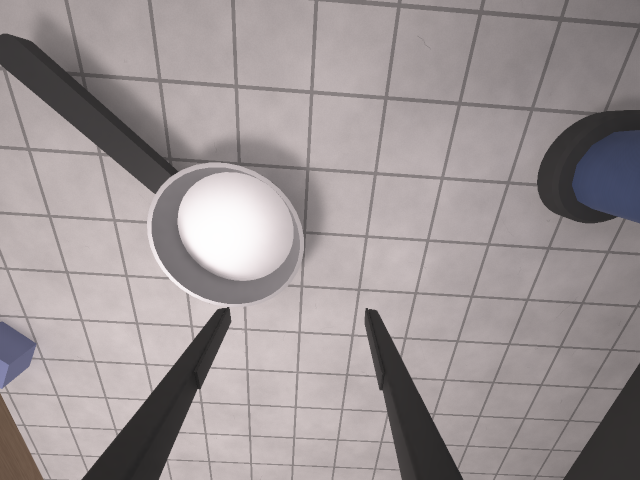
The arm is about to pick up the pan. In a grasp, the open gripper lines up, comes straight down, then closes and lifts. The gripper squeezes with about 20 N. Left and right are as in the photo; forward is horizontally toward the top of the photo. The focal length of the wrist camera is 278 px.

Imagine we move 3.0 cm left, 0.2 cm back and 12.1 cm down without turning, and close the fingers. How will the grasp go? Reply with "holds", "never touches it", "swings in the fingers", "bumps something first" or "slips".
swings in the fingers
